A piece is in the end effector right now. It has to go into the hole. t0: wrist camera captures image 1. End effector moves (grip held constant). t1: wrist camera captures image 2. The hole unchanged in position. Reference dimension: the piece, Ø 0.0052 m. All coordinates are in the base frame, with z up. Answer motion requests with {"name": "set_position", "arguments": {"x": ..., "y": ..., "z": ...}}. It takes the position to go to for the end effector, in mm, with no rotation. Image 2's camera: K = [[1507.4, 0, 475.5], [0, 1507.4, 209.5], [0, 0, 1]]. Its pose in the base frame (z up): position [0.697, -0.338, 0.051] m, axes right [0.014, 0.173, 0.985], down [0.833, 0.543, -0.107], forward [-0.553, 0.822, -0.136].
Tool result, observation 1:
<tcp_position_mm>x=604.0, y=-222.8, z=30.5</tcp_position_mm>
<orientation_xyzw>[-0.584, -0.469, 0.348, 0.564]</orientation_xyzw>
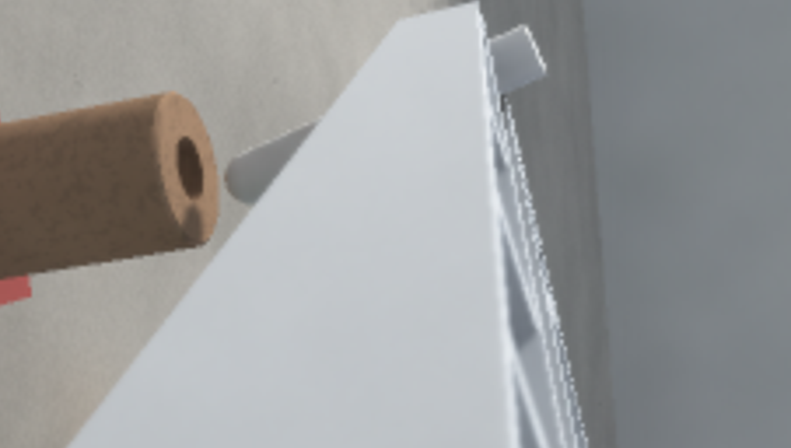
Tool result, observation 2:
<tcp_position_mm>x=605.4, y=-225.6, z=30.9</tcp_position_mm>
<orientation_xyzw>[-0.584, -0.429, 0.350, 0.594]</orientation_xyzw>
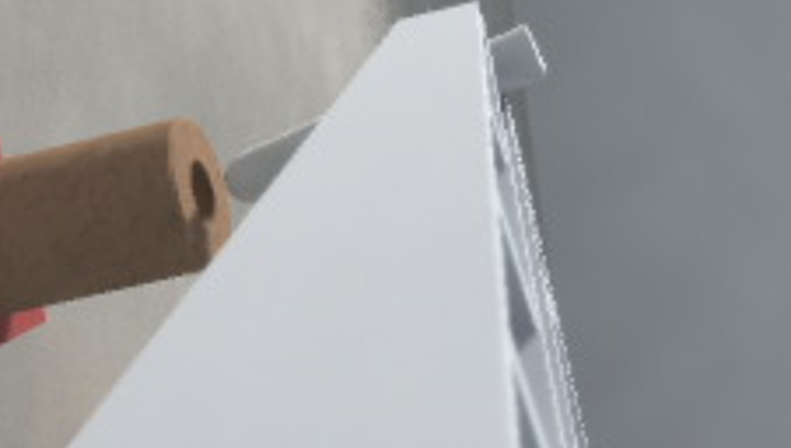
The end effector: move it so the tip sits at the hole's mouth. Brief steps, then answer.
Now at x=605.4, y=-225.6, z=30.9
Move by x=-0.3, y=0.4, z=-2.7
x: 605.4 - 0.3 = 605.1
y: -225.6 + 0.4 = -225.2
z: 30.9 - 2.7 = 28.2
Final answer: {"name": "set_position", "arguments": {"x": 605.1, "y": -225.2, "z": 28.2}}

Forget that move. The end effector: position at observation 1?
x=604.0, y=-222.8, z=30.5
